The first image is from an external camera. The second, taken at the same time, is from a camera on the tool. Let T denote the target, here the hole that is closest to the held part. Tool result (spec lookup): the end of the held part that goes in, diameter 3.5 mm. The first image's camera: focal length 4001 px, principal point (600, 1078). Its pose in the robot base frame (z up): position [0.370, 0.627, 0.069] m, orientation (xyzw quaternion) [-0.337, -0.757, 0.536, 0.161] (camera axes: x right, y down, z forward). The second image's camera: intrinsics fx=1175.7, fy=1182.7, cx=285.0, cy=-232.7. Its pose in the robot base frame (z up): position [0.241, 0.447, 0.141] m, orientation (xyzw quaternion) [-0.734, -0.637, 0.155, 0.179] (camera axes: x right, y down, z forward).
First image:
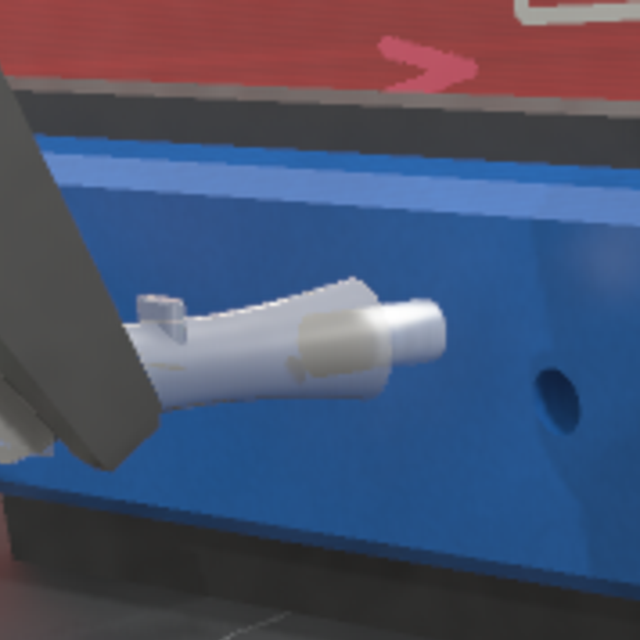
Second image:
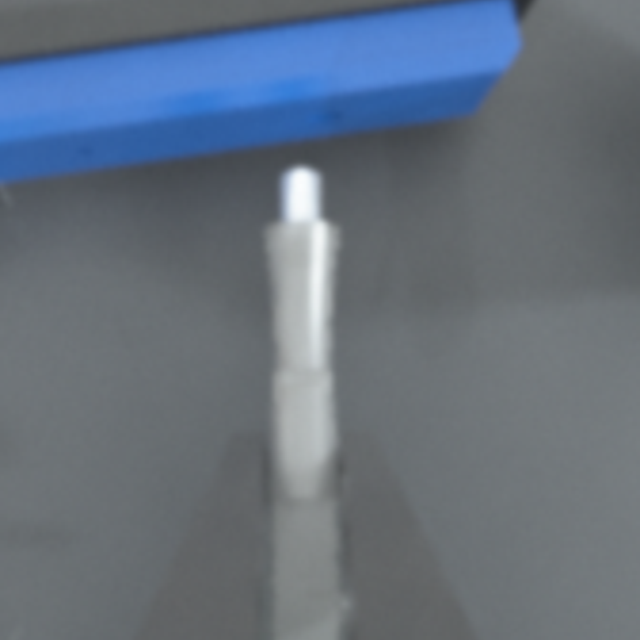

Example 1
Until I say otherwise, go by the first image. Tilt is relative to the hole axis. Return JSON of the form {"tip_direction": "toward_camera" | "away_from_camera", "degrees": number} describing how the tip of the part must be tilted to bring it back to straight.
{"tip_direction": "away_from_camera", "degrees": 6}
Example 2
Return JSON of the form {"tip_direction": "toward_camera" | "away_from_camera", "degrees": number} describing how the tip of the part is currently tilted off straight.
{"tip_direction": "toward_camera", "degrees": 6}
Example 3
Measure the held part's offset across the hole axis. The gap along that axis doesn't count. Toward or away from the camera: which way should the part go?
Toward the camera
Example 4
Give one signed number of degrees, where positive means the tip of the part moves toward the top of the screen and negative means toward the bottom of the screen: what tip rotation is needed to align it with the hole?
8
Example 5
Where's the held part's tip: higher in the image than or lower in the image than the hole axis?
Higher
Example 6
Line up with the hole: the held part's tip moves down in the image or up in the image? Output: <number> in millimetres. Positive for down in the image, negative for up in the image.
+6.0
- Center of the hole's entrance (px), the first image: (556, 402)
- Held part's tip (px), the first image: (430, 330)
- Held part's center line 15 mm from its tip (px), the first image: (203, 361)
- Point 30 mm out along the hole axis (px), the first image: (147, 533)
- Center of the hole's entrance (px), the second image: (324, 117)
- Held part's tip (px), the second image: (301, 175)
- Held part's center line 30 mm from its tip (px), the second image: (304, 558)
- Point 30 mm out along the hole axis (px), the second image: (375, 459)
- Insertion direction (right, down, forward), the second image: [-0.14, -0.88, 0.45]
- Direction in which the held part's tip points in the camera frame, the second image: [0.00, -0.84, 0.54]
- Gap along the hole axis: 5.9 mm
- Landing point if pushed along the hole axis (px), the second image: (292, 111)
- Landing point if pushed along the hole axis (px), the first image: (507, 307)
